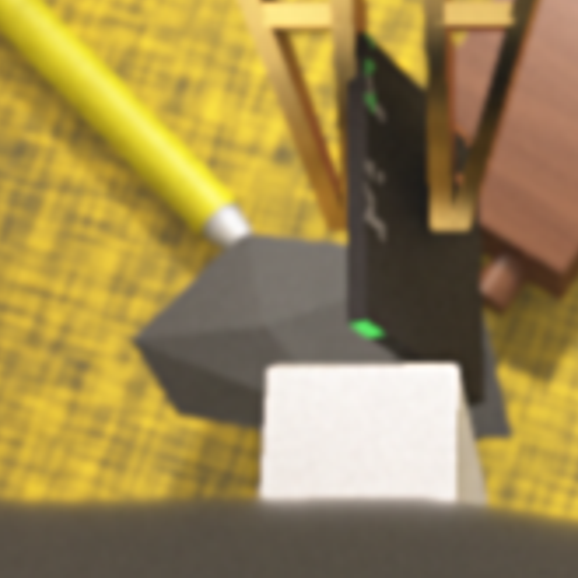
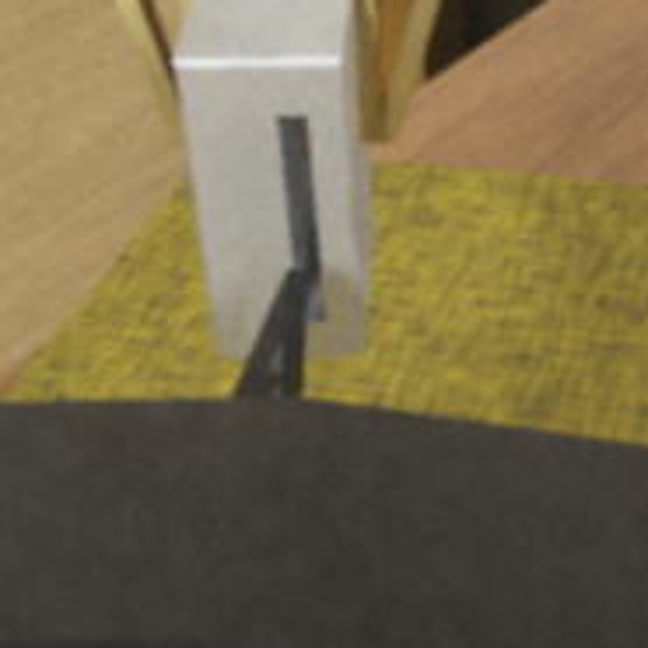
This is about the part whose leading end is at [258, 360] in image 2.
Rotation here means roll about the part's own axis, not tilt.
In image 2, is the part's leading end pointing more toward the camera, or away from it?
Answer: Away
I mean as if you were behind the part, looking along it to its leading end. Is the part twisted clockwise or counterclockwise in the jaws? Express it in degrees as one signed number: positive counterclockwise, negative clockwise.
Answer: -24
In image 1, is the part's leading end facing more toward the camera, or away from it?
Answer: Toward
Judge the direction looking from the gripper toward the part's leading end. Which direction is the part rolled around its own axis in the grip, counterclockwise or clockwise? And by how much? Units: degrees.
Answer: 24 deg clockwise
